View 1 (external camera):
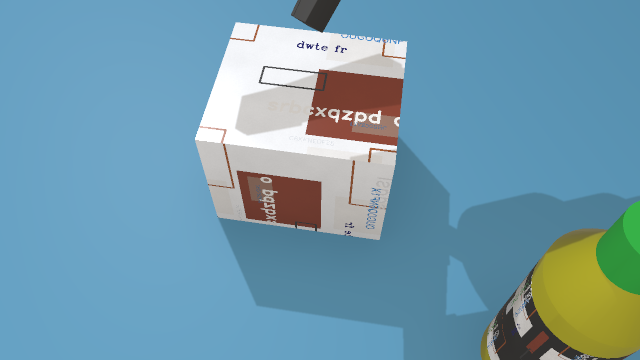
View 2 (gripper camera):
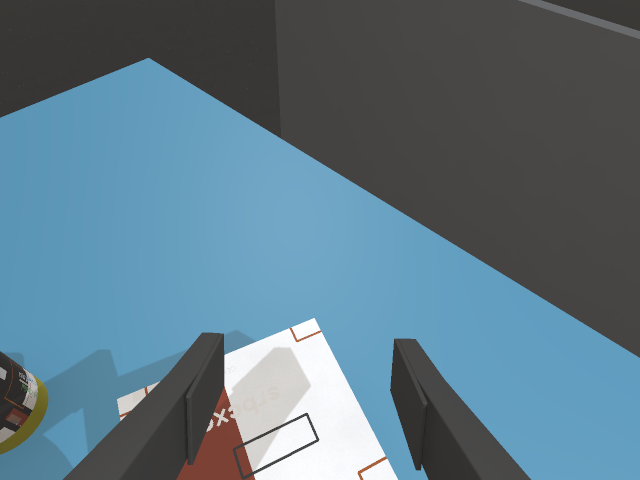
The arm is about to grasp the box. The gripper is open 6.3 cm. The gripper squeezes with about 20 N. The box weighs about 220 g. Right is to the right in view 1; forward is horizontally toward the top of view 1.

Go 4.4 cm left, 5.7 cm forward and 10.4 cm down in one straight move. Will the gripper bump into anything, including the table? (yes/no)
yes
